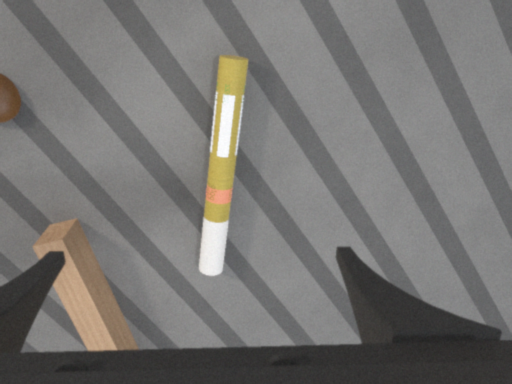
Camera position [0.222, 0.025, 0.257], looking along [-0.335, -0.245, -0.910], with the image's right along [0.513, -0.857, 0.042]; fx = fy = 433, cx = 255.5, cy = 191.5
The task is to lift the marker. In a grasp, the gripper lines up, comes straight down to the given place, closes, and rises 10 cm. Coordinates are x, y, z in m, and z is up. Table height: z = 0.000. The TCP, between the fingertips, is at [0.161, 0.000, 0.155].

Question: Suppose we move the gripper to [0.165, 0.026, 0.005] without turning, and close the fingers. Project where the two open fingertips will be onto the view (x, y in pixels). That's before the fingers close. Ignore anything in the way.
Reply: [118, 87] and [248, 87]

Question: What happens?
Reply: It's held firmly, and lifts cleanly.
